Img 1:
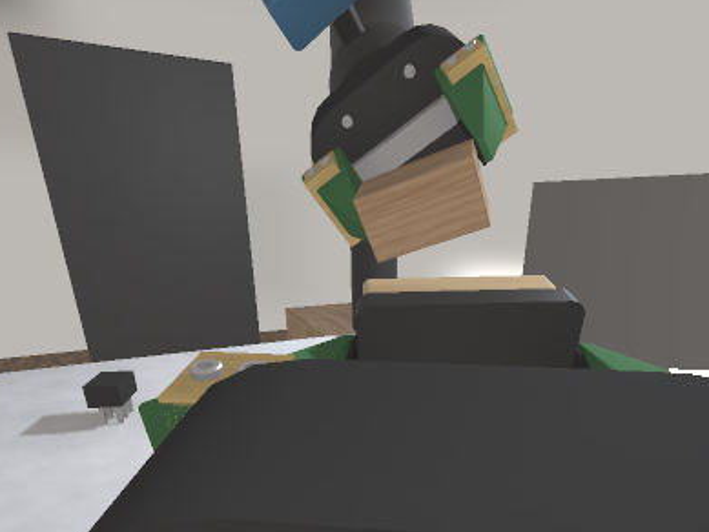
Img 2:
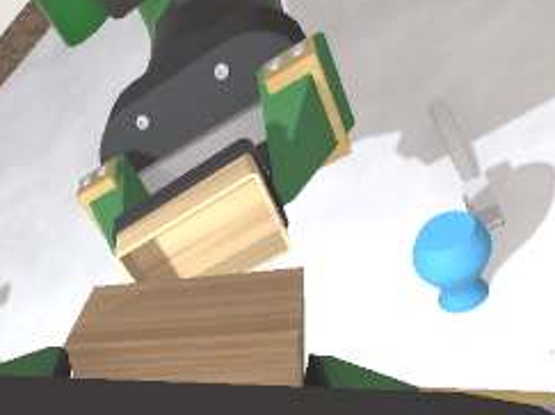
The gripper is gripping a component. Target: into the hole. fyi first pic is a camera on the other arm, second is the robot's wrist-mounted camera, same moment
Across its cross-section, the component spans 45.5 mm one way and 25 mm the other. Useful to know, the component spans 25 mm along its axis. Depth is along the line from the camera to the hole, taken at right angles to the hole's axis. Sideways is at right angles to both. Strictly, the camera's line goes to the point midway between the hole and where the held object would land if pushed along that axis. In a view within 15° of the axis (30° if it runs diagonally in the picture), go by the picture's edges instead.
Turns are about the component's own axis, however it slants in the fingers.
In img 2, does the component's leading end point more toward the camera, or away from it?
Away
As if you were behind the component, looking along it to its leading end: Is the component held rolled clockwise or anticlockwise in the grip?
Anticlockwise
